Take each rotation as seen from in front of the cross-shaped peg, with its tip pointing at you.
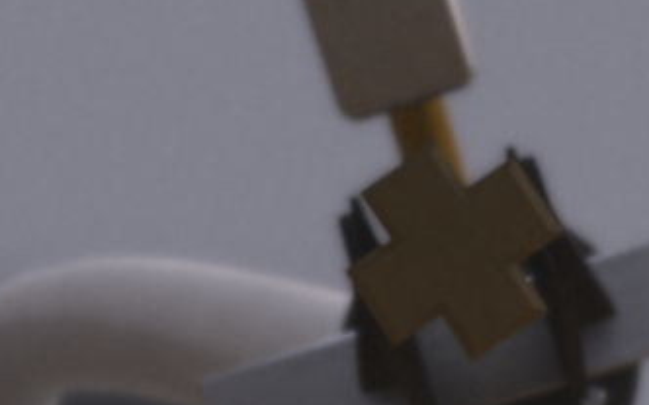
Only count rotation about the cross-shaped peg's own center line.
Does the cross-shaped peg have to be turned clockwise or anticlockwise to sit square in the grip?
Clockwise
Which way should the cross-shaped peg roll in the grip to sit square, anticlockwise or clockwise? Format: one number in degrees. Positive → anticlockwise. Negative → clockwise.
-16.6
